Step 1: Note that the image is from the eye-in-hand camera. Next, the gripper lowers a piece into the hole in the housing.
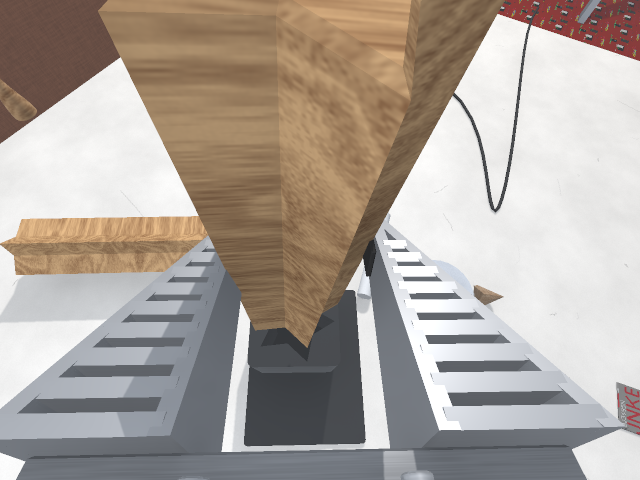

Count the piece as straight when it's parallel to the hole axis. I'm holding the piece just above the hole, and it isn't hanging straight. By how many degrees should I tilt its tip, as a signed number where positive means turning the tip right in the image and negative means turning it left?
3°

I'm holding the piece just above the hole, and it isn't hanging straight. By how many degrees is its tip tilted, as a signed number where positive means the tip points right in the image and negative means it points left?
-3°

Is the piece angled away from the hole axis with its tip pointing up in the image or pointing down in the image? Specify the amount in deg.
0 degrees
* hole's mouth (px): (294, 321)
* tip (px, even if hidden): (293, 304)
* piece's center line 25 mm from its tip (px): (294, 289)
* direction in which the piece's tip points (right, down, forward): [-0.09, 0.43, 0.90]

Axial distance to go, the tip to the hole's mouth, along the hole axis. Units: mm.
Hard to tell when looking along the axis: roughly 22 to 44 mm. A side view would settle it.
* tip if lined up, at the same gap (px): (292, 305)
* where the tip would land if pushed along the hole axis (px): (295, 320)
